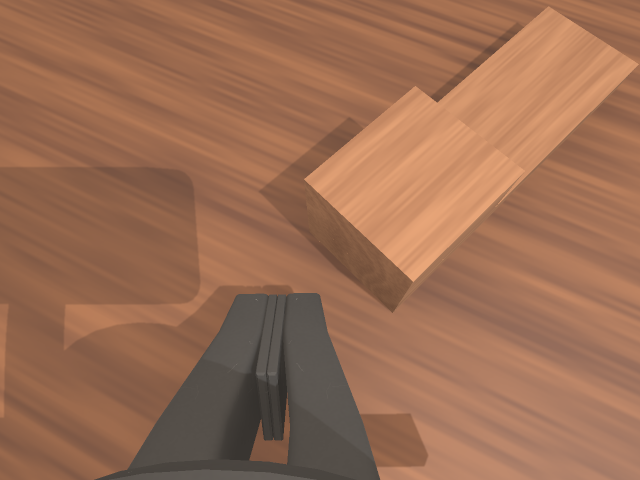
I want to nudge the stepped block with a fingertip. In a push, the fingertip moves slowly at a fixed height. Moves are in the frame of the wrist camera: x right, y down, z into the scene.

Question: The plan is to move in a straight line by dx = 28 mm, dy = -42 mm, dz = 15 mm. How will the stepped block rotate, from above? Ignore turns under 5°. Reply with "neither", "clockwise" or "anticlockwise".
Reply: clockwise

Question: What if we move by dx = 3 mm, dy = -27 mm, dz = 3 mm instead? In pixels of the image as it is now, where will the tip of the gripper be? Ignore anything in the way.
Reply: (292, 235)
